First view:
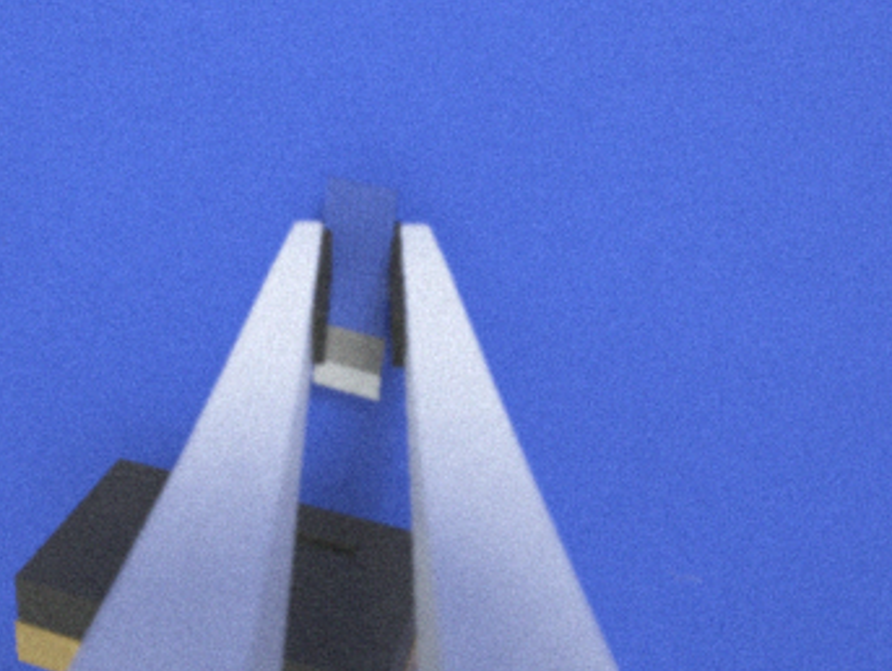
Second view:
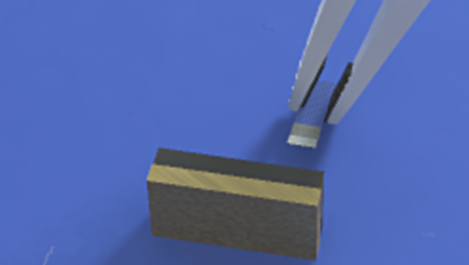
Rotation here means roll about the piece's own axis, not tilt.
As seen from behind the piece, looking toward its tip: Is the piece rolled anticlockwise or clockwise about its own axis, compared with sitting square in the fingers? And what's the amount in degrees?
clockwise, 19°
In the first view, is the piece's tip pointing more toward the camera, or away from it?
away
